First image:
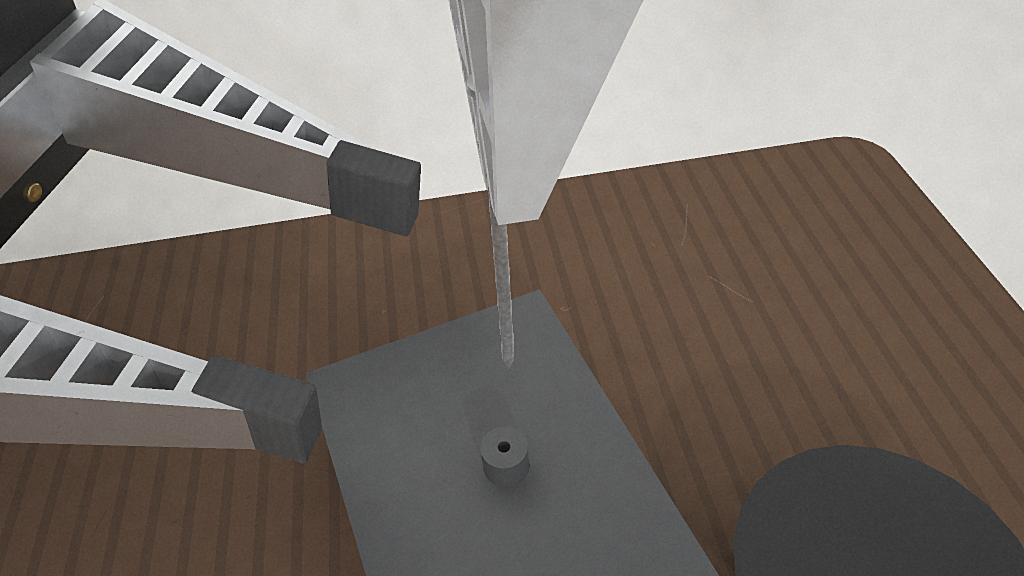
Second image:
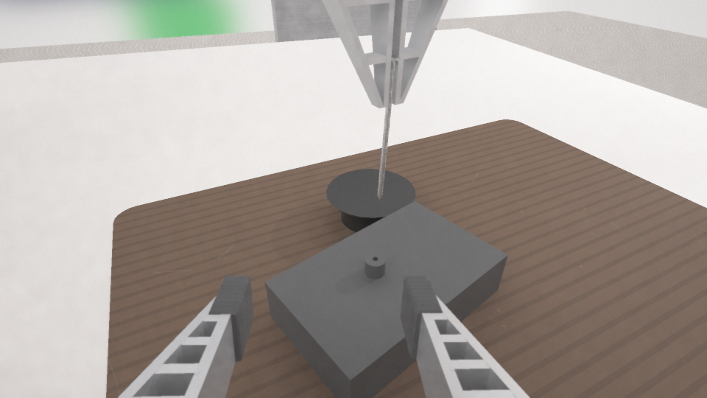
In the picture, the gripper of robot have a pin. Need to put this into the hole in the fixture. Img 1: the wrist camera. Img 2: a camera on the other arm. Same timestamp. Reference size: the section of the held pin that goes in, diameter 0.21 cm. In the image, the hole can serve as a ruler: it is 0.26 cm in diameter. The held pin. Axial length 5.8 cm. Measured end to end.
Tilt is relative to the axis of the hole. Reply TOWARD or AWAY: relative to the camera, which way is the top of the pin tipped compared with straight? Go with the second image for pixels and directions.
AWAY
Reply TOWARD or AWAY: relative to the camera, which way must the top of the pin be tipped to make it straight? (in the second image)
TOWARD
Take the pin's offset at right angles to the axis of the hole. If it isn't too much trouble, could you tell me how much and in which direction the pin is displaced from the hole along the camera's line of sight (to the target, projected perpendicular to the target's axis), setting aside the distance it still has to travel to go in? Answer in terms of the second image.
3 mm away from the camera
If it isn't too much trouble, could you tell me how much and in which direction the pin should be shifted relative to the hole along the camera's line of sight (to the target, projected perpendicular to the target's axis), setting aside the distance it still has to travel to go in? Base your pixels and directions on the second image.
3 mm toward the camera
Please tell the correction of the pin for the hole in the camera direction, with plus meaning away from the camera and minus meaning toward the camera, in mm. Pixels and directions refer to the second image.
-3 mm
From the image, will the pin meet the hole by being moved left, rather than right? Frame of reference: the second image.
Yes
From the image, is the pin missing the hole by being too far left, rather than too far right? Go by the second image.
No
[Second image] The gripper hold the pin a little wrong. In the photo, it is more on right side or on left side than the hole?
Right side
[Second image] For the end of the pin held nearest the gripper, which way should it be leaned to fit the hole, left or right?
left
